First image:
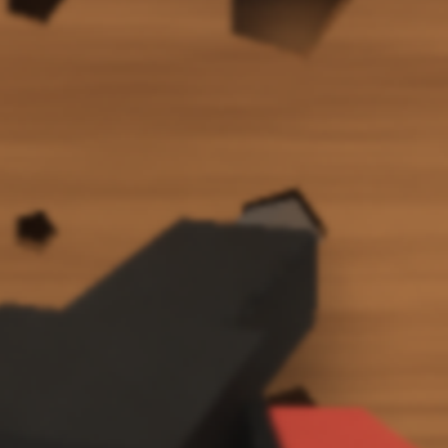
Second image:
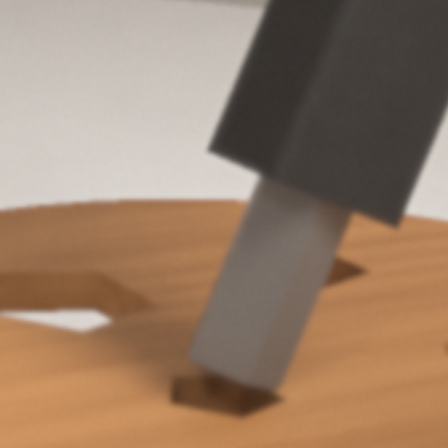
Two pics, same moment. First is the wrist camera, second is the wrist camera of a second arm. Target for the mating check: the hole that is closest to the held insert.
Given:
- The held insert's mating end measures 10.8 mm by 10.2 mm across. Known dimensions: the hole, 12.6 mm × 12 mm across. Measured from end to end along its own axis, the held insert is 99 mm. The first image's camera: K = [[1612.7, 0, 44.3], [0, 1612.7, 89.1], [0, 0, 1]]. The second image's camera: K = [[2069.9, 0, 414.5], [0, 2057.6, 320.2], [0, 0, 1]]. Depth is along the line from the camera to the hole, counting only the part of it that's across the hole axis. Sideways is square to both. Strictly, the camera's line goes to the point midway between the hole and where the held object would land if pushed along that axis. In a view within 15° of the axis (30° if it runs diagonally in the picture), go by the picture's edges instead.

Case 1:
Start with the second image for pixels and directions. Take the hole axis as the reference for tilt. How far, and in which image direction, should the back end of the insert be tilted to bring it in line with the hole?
17° to the left
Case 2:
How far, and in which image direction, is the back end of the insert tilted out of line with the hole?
17° to the right
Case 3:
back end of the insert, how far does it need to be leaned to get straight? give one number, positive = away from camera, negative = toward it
-14°
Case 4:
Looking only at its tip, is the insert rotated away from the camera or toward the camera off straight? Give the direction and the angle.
Toward the camera, 14°
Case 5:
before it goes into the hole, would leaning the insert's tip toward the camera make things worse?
yes
